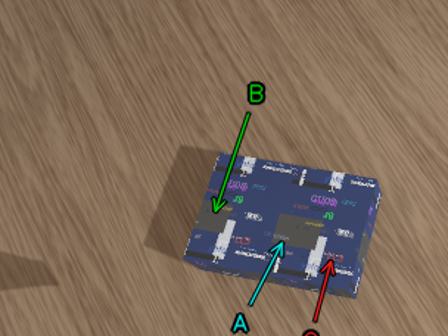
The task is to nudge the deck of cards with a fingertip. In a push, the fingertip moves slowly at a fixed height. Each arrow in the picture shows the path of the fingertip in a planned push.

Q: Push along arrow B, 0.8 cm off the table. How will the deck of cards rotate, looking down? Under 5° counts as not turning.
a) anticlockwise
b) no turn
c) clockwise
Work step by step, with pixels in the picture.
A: The push goes from (248, 113) to (215, 211).
In the picture, it goes mostly down.
The center of mass is at (287, 225).
The push's line passes left of the center of mass.
Pushing down, left of the center of mass, turns it counterclockwise.
Answer: a
